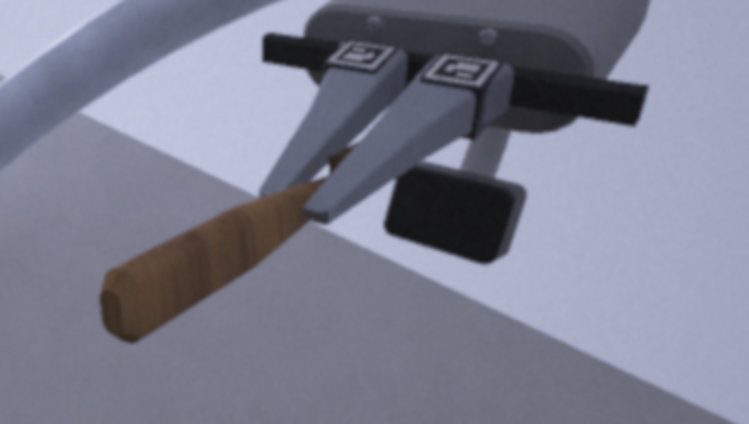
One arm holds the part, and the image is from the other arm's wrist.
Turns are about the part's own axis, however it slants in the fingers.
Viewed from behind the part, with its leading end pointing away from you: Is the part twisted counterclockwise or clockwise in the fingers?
clockwise
